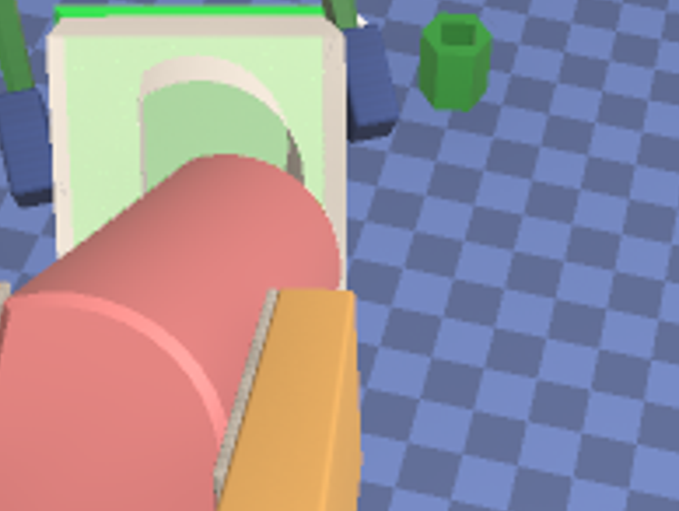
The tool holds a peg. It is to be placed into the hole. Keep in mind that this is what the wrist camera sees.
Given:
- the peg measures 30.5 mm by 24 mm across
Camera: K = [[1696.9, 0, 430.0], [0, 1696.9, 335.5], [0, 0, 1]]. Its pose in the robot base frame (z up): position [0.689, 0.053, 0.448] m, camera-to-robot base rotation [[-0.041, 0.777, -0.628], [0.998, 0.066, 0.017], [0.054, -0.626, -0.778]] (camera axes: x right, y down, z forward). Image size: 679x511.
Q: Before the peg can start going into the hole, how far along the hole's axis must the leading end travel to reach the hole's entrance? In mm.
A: Unclear when looking along the axis: probably 18 to 45 mm. A side view would help.
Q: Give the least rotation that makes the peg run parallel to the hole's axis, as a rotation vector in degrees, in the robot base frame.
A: [-7, -1, 10]
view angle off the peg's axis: 17°
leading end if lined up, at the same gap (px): (205, 221)
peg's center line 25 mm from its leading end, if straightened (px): (237, 307)
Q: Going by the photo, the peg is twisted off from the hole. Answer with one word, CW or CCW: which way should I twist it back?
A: CCW
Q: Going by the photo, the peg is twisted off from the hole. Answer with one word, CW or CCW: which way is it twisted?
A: CW
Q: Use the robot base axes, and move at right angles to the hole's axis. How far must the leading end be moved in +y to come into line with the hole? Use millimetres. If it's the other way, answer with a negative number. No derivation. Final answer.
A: -3.7
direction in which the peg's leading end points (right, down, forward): [0.07, -0.26, 0.96]
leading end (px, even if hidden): (231, 263)
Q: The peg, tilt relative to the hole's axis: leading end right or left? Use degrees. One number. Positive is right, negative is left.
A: 12
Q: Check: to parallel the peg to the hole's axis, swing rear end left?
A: no
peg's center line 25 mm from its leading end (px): (193, 307)
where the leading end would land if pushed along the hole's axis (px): (224, 221)
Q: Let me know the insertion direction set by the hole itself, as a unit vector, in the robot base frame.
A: [-0.80, -0.15, -0.59]
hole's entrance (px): (201, 183)
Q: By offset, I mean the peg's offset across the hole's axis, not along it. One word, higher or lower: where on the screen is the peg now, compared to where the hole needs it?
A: lower
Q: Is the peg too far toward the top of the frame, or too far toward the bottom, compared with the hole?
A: Too far toward the bottom
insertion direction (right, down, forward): [-0.14, -0.26, 0.95]
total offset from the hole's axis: 6.9 mm
